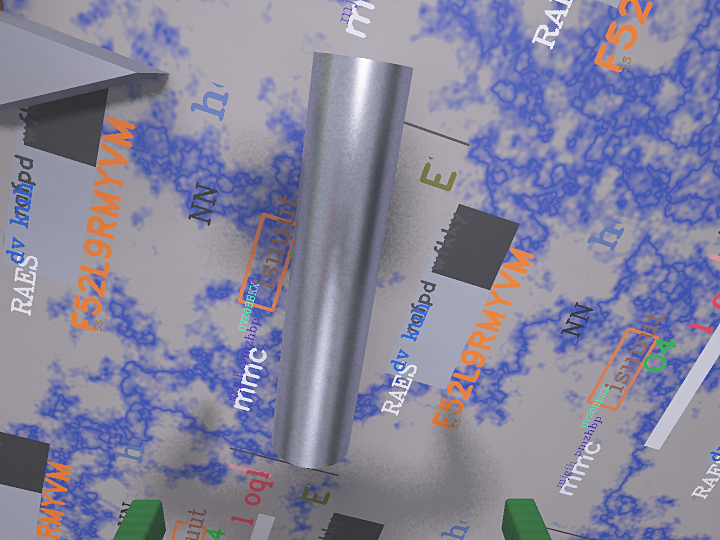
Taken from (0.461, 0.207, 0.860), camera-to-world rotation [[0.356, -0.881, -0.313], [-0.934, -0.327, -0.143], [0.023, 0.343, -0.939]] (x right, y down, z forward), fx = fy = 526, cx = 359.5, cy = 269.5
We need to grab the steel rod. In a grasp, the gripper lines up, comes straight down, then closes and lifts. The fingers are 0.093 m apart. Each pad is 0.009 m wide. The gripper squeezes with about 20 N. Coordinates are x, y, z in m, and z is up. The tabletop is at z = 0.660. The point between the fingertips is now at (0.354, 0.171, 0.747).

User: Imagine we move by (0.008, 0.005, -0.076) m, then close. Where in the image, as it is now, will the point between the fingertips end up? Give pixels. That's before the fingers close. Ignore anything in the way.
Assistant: (335, 350)

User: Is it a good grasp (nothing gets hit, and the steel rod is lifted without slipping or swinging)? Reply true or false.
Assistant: false
